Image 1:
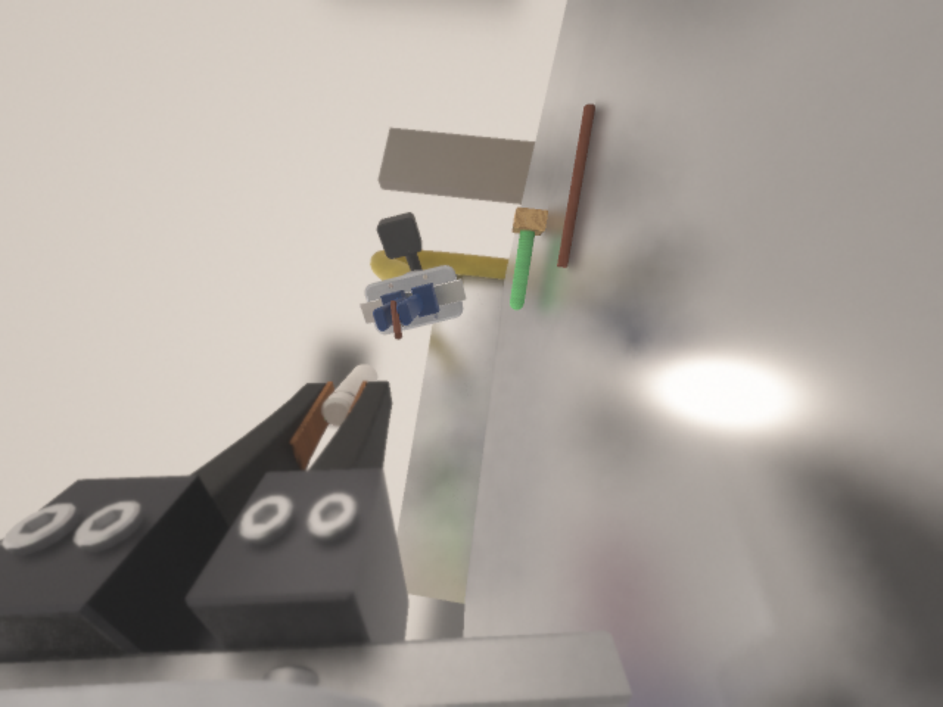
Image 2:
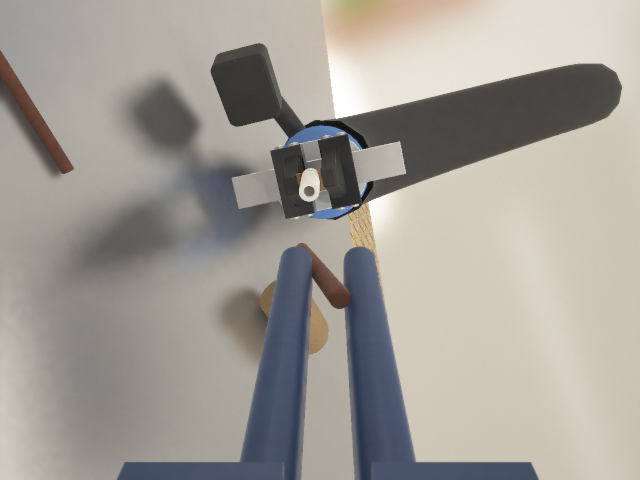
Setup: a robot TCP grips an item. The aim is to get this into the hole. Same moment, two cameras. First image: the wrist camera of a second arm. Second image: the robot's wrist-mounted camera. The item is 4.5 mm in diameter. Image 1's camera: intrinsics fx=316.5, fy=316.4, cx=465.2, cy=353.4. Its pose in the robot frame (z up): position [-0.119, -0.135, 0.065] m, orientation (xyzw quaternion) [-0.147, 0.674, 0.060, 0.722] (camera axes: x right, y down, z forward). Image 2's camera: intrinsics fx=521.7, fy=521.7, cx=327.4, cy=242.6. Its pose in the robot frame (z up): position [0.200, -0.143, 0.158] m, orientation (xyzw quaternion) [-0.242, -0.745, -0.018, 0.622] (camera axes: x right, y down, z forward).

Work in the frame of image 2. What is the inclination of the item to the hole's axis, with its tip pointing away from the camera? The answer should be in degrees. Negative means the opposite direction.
13

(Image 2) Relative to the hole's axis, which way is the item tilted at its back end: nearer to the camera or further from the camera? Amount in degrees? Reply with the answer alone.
nearer, 13°

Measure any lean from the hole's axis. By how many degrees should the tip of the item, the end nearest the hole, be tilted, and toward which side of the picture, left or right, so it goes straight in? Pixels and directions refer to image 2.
8° to the right

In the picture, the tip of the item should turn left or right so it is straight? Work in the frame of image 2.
right

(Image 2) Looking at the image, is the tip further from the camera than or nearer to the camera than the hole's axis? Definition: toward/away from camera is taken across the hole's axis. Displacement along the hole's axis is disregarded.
further

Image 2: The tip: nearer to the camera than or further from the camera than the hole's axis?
further

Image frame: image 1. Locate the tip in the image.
(398, 336)

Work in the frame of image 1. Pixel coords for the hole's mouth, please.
(365, 376)

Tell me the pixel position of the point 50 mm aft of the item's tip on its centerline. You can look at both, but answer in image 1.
(394, 308)

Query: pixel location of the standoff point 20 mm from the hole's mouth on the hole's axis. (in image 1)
(378, 358)

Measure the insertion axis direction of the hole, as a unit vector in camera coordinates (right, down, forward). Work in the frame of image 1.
[0.03, 0.30, -0.95]

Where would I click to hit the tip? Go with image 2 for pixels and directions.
(301, 249)

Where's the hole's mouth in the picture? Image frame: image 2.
(309, 191)

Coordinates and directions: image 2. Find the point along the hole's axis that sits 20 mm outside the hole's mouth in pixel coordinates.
(307, 204)

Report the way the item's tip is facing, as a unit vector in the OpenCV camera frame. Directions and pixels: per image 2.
[-0.17, -0.15, 0.97]

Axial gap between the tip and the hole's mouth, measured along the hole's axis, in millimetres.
65.4 mm

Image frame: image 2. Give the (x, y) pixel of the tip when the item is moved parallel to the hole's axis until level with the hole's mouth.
(308, 195)

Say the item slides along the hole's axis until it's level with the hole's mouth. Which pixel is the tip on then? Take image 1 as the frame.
(367, 380)

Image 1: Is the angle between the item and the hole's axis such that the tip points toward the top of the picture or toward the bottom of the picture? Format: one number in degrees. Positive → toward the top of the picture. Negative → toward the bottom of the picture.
-9

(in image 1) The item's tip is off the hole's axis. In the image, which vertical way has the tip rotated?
Down
